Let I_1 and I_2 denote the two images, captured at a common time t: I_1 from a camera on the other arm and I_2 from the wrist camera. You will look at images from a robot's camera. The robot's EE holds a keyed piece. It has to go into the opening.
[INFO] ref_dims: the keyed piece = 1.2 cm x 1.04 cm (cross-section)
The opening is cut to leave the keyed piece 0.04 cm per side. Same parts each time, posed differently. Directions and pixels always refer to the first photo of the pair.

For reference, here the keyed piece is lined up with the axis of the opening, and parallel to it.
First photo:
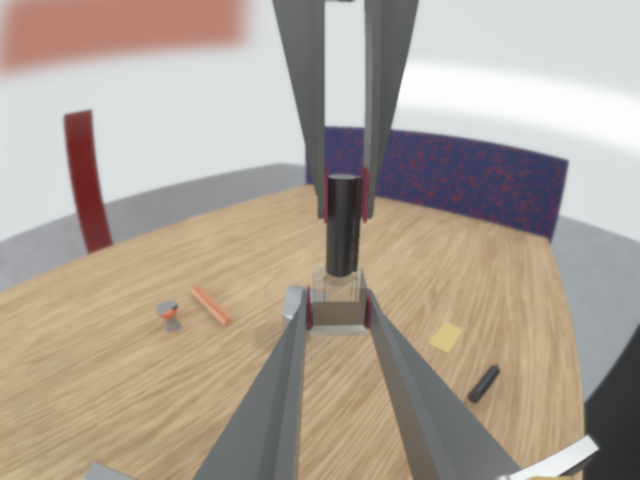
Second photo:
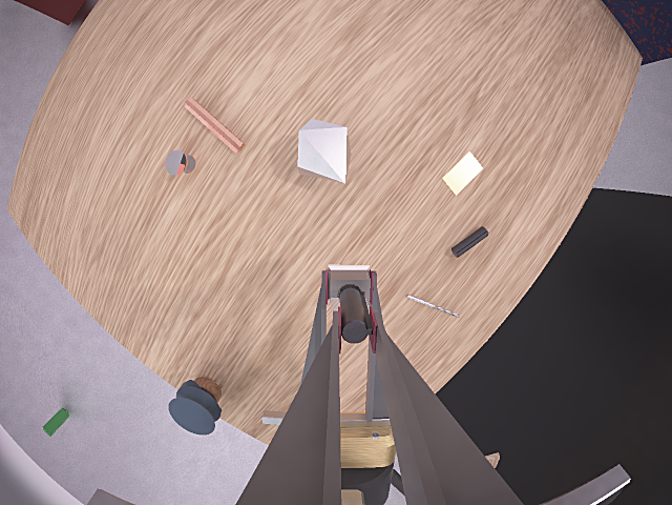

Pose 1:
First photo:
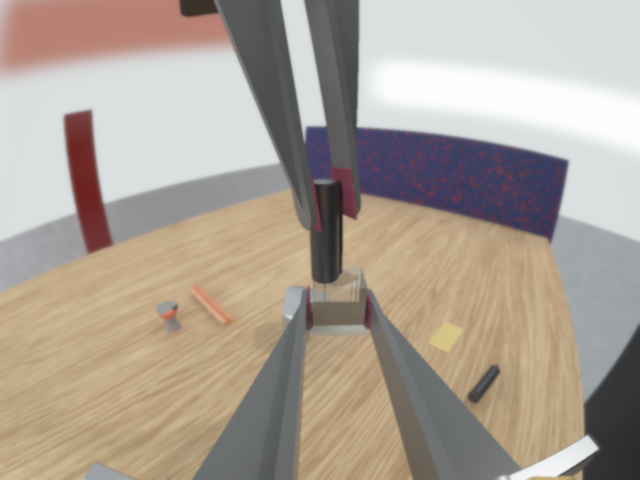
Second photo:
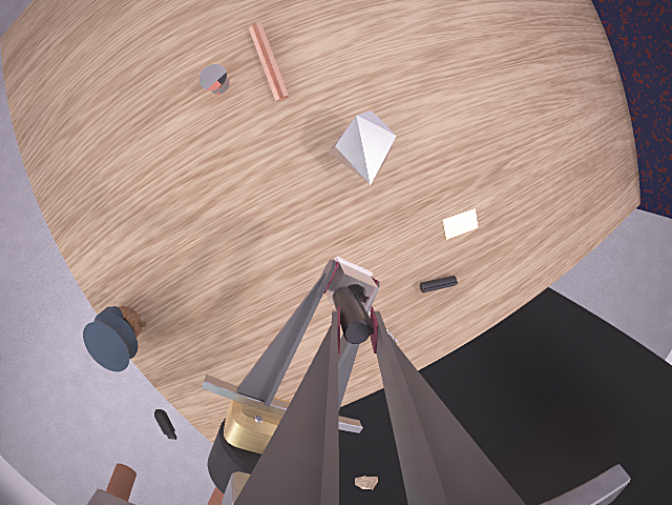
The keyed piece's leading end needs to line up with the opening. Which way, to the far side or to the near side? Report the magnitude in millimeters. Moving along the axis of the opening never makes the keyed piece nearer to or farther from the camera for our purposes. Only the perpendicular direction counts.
Far side, 3 mm

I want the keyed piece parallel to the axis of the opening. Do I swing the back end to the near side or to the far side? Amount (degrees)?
Near side, 2°

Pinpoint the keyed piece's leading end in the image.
x=325, y=277

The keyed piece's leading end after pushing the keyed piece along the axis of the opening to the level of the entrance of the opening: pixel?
x=325, y=279
